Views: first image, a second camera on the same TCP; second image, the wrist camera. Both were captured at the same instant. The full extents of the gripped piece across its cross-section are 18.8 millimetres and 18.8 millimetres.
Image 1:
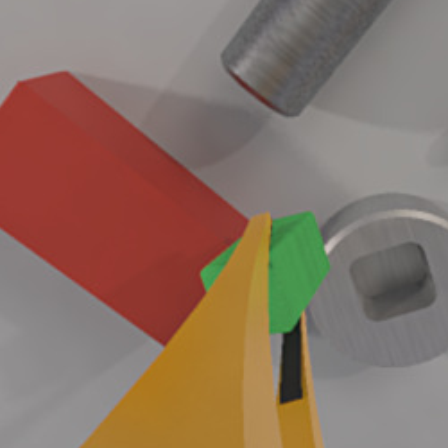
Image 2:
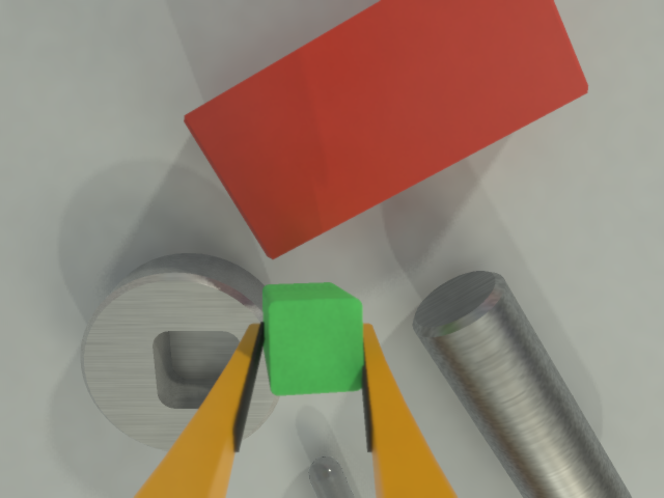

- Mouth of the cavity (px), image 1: (393,282)
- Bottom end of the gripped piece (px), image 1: (293,246)
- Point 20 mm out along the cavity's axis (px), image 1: (405,314)
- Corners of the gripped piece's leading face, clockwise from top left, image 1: (254,223), (312,209), (332,270), (274,281)
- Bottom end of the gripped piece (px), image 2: (300,320)
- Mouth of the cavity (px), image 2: (198,370)
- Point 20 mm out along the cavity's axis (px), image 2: (182,408)
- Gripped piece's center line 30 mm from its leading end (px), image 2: (313,342)
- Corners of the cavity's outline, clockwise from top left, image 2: (150,331), (240,331), (244,408), (158,408)
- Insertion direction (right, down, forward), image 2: [0.00, -0.31, 0.95]
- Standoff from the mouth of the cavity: 18.1 mm
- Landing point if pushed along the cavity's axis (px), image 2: (303,293)
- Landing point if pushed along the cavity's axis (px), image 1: (293,223)

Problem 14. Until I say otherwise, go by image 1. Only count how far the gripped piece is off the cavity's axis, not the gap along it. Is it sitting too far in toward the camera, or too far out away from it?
Too far in toward the camera

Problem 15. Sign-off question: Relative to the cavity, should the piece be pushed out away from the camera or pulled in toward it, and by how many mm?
Out away from the camera, 27.9 mm

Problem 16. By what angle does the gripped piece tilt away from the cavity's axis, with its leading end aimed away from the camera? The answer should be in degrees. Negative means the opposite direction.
7

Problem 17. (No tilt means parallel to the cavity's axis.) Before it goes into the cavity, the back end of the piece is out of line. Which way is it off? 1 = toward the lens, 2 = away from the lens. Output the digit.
1

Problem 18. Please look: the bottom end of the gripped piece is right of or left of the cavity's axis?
Left

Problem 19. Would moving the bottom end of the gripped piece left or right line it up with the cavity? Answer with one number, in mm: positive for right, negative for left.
28.5

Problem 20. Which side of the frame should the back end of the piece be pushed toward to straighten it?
Right

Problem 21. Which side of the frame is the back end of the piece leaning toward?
Left

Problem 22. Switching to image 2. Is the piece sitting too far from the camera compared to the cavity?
No

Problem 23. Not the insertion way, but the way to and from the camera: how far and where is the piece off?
32.9 mm too close to the camera
